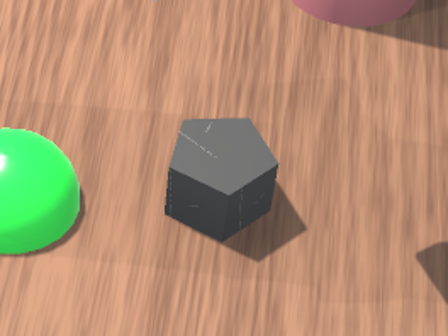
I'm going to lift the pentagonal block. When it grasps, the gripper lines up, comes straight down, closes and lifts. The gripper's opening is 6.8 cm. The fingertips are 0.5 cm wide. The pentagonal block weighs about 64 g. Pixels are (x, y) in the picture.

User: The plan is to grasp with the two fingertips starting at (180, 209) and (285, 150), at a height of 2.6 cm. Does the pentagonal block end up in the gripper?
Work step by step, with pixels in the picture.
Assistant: Way in: clear.
The fingers overlap it by 1.0 cm from their tips.
Width at the pads: 4.2 cm
Once gripped, the pads press on it about 20° from head-on.
Weight: about 64 g
Center of mass: (218, 176), 1.1 cm horizontally from the middle of where it's gripped
The pads can hold that.
Answer: Yes
